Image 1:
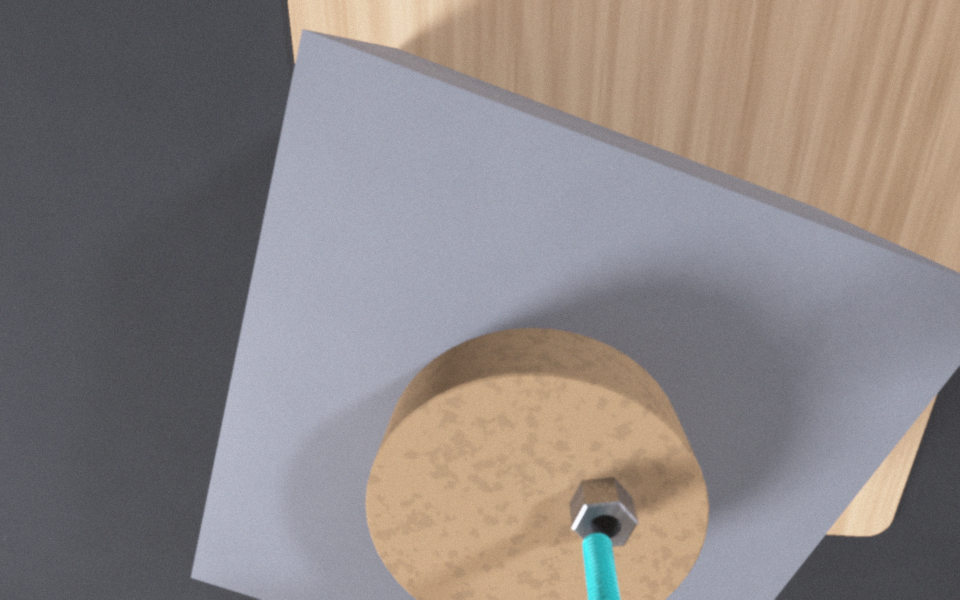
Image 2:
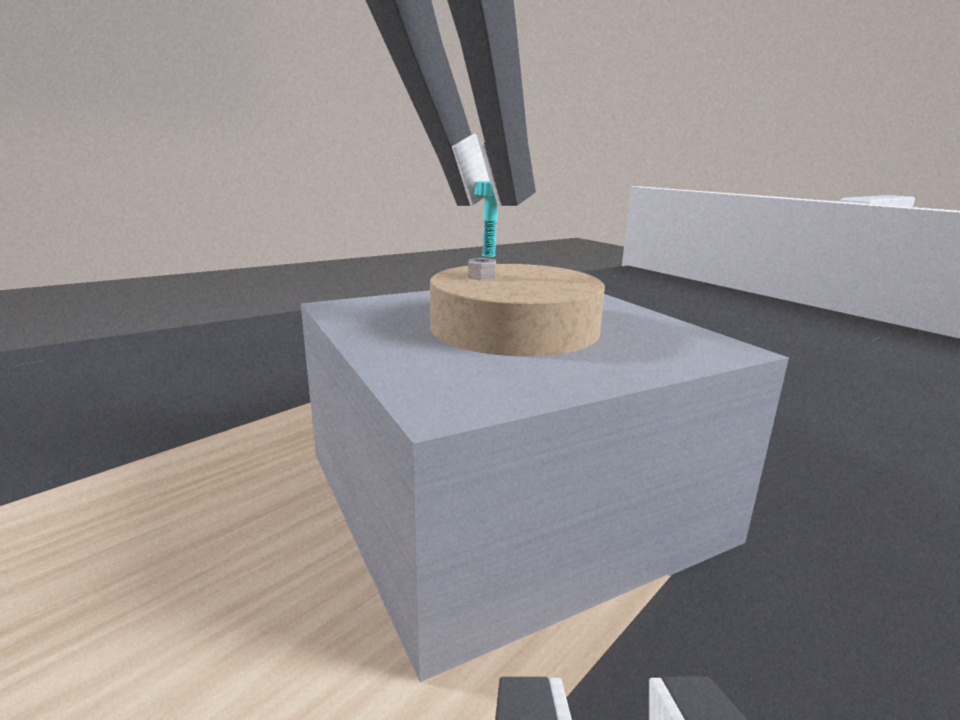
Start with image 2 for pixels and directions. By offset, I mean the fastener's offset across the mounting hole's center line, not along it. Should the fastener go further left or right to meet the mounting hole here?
left
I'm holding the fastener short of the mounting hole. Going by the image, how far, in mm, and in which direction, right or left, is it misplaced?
2.9 mm, right
